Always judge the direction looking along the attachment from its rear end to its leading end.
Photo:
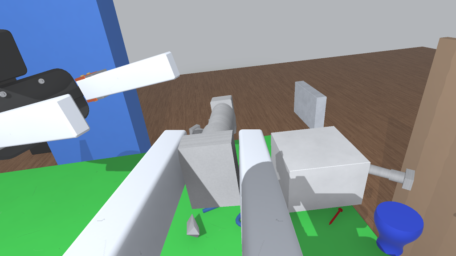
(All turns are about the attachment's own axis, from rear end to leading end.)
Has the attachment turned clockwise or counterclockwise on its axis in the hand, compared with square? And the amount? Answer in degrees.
8° counterclockwise
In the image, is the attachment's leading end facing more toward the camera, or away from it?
away
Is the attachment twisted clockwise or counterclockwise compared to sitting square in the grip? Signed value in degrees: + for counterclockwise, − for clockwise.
8
